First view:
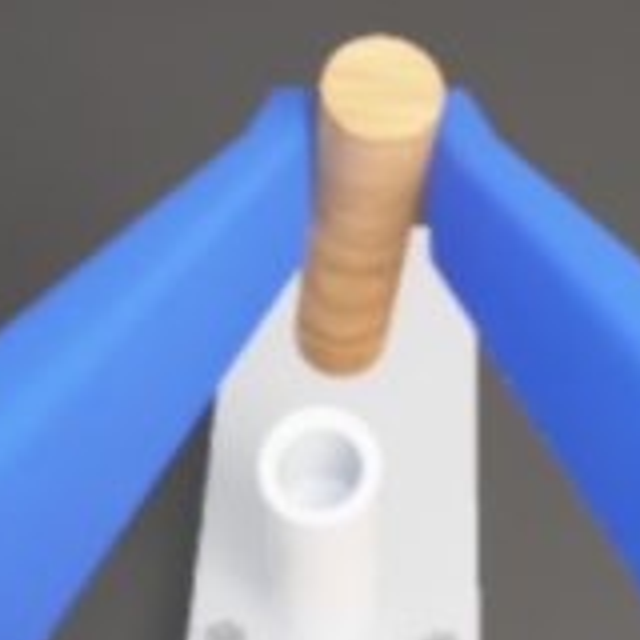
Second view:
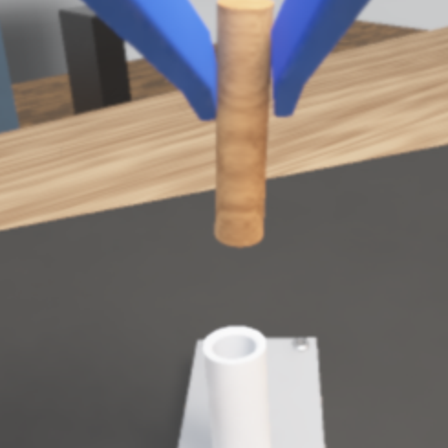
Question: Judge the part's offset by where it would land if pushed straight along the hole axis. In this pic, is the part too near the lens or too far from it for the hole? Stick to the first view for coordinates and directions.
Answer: Too far
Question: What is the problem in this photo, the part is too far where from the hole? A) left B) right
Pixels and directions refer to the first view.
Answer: B
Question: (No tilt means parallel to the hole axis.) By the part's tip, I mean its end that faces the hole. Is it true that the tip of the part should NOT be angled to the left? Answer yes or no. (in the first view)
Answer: yes
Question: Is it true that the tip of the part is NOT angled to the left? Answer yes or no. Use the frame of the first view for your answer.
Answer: no
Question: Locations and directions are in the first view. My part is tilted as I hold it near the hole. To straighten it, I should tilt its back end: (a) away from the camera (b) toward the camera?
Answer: a
